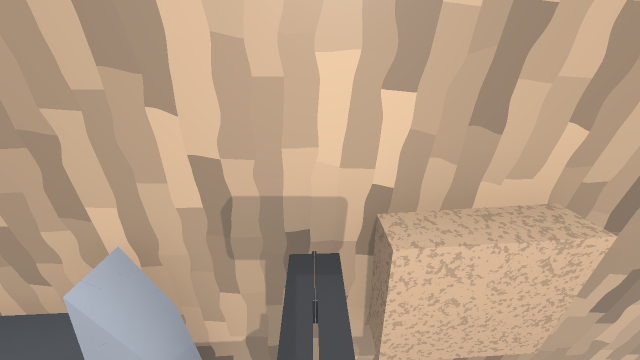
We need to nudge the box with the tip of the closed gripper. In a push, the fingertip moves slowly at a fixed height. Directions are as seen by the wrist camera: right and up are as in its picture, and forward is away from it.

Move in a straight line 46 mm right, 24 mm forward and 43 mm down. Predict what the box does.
It slides, and turns counterclockwise by about 20° (seen from above).

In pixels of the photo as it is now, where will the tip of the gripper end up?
(399, 325)

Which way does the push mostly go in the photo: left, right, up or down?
right

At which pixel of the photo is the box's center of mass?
(462, 288)
